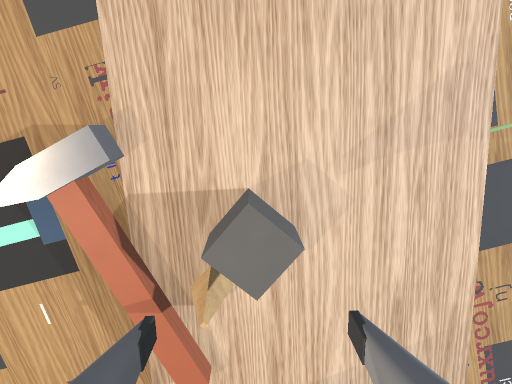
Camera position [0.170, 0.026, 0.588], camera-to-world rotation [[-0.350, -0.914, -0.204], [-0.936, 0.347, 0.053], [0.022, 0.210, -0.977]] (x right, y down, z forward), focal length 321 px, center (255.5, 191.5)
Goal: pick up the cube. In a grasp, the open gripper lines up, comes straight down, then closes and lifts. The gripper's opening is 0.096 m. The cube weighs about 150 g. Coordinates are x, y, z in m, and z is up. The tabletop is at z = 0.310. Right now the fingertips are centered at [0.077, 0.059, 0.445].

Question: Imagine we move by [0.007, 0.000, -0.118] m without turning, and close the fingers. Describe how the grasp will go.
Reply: It's held firmly, and lifts cleanly.

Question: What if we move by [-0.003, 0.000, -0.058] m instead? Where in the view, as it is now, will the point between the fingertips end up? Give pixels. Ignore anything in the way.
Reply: [253, 275]

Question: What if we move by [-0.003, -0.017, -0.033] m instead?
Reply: [280, 286]

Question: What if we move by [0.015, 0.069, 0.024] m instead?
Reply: [90, 383]

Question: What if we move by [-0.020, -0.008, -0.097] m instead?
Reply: [268, 268]
